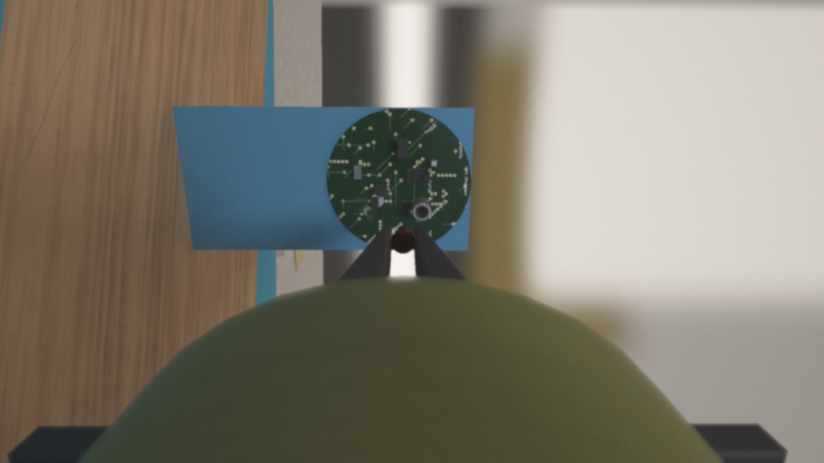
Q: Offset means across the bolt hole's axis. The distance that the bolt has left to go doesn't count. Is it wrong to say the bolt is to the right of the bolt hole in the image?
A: Yes
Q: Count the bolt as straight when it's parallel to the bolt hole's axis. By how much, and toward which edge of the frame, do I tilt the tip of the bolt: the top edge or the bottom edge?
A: 8° toward the top edge
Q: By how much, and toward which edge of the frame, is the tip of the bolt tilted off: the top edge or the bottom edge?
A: 8° toward the bottom edge
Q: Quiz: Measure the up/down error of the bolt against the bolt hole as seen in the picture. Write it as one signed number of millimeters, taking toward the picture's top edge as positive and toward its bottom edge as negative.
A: +1 mm
